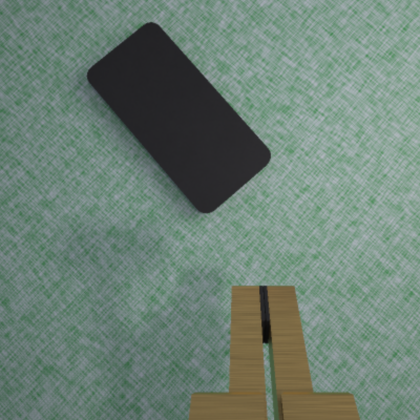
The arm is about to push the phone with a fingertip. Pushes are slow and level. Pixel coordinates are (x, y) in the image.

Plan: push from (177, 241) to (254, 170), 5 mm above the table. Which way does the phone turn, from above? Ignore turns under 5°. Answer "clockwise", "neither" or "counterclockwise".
counterclockwise
